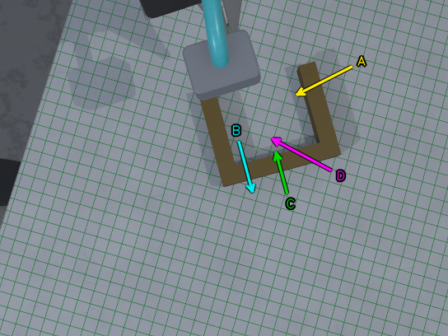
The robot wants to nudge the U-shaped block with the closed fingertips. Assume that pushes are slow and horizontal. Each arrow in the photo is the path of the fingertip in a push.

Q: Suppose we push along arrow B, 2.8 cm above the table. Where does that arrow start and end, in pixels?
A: From (238, 141) to (252, 191)

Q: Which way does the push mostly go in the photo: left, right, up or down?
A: down

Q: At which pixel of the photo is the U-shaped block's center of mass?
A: (272, 136)

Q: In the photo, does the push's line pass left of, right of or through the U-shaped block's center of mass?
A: Left of it

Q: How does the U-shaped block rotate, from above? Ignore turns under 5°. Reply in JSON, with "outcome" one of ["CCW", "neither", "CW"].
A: {"outcome": "CCW"}
